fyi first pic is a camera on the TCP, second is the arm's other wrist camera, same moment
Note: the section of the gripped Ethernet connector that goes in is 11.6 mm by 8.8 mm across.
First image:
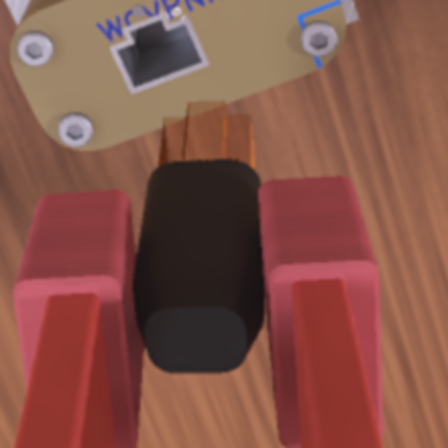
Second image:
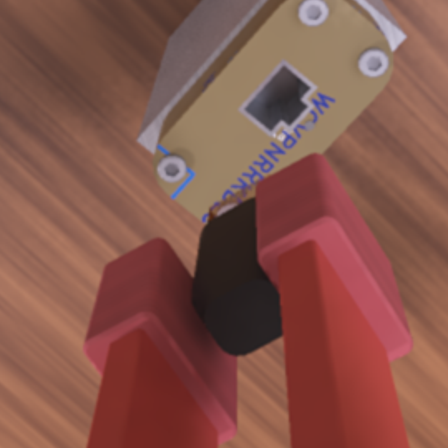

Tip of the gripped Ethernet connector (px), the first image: [209, 136]
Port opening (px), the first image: [159, 56]
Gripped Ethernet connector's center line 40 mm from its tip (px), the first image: [196, 331]
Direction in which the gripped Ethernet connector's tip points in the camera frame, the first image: [0.08, -0.42, 0.90]
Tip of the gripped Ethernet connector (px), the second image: [249, 206]
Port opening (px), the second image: [277, 98]
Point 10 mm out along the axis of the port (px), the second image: [278, 114]
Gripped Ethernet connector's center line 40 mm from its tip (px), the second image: [248, 312]
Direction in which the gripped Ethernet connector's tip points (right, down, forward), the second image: [0.04, -0.20, 0.98]
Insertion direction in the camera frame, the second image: [0.04, -0.27, 0.96]
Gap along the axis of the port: 37.2 mm
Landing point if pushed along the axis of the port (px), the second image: [248, 132]
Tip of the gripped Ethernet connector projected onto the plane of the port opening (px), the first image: [210, 34]
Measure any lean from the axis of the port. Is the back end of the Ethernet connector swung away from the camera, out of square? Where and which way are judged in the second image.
No
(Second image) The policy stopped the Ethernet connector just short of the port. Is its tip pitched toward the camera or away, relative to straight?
Its tip is pitched away from the camera.
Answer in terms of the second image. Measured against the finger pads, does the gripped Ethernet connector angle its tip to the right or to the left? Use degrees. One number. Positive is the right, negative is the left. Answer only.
-3
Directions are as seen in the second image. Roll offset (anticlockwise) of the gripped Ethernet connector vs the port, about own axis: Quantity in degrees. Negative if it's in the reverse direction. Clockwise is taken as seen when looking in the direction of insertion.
-18
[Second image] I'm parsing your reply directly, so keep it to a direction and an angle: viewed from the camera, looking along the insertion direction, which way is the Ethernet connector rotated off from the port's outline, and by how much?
clockwise 18°
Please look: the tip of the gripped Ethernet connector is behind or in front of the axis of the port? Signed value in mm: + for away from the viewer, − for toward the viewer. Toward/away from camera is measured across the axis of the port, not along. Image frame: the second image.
6.9
